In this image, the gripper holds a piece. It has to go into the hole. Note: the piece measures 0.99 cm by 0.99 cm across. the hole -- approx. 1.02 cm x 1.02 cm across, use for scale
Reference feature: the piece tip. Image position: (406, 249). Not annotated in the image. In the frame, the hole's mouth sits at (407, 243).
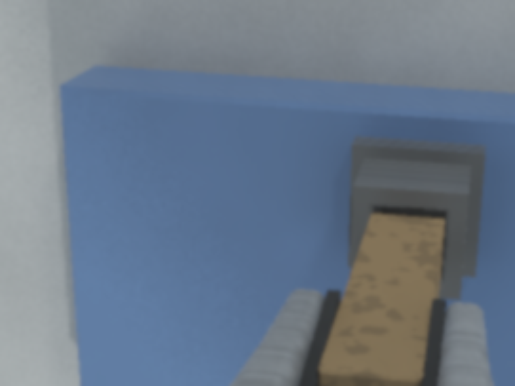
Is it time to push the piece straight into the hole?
Yes. It's lined up and straight, so slide it straight in.
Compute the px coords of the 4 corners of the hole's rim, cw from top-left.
(372, 206), (446, 212), (441, 280), (370, 274)
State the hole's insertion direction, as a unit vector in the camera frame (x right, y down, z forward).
[0.11, -0.34, 0.93]
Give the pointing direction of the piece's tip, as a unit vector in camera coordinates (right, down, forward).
[0.11, -0.34, 0.93]
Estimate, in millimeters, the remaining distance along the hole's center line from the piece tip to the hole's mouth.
2.0 mm
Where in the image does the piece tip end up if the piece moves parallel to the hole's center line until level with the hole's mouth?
(407, 244)
